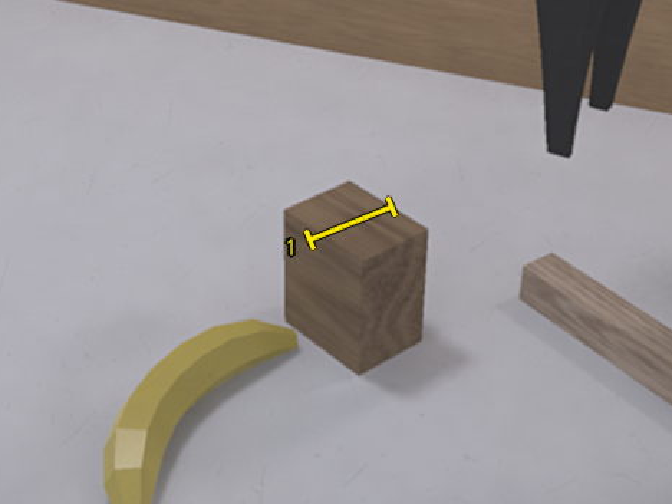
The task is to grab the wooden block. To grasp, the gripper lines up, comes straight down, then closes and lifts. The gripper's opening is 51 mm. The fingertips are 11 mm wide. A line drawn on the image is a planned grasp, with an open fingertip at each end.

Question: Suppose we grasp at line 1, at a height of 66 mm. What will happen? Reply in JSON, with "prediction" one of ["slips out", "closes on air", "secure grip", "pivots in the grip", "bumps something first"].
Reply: {"prediction": "secure grip"}
